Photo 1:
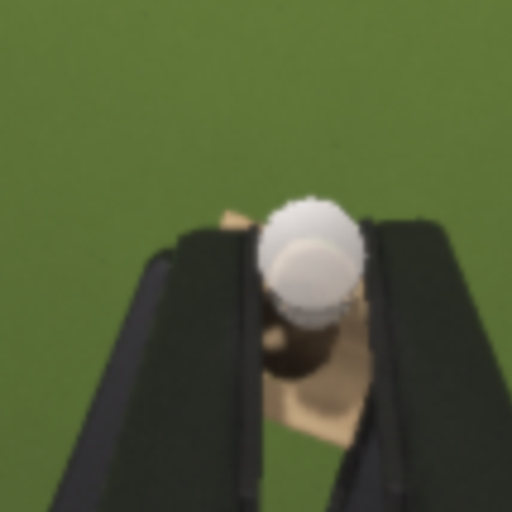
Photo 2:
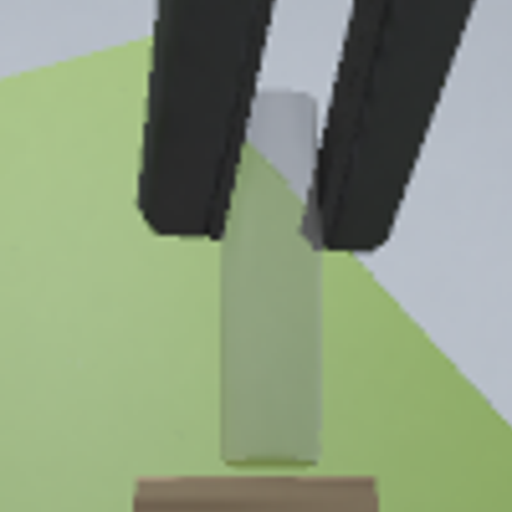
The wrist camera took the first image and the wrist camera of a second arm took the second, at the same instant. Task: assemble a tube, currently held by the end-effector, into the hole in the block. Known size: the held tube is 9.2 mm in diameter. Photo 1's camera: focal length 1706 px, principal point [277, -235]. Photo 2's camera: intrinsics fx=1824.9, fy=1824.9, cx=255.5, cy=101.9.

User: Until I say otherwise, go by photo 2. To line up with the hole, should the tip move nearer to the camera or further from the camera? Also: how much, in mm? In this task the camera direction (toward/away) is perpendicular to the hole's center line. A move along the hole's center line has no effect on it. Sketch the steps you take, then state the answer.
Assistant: Tip at [270, 464], hole at [261, 486]
Gap along the axis ≈ 2.5 mm
Pushed straight in, it lands at [270, 492]
Its miss has a component of 6.1 px further from the camera
Scale that way ≈ 1.18 px/mm
Offset = 6.1 / 1.18 = 5.2 mm
=> 5.2 mm nearer
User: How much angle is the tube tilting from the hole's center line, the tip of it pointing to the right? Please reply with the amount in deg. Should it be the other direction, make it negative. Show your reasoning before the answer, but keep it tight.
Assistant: Tip at [270, 464]
30 mm back along its center line: [269, 146]
If it were straight, that would be at [269, 146]
The difference has a component of 0.0 px to the left
At about 10.45 px/mm, that's 0.0 / 10.45 = 0.0 mm
Its rear end leans asin(0.0 / 30) = 0° that way
=> 0
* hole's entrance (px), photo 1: [289, 330]
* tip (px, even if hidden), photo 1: [313, 283]
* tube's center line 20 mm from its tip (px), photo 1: [312, 267]
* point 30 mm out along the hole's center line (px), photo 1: [284, 314]
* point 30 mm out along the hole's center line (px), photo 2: [260, 157]
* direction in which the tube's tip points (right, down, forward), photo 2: [0.00, 0.95, -0.31]
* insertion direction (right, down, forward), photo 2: [0.00, 0.95, -0.31]
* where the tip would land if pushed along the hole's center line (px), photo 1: [313, 285]
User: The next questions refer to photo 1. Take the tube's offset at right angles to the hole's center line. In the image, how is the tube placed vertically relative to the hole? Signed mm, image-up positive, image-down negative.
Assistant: +4.6 mm
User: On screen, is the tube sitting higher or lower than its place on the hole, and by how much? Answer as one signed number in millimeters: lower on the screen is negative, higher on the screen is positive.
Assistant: +4.6 mm
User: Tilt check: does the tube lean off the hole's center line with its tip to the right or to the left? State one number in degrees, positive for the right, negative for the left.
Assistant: 0
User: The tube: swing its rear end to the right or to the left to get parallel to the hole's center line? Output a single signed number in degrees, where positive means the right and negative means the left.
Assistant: 0
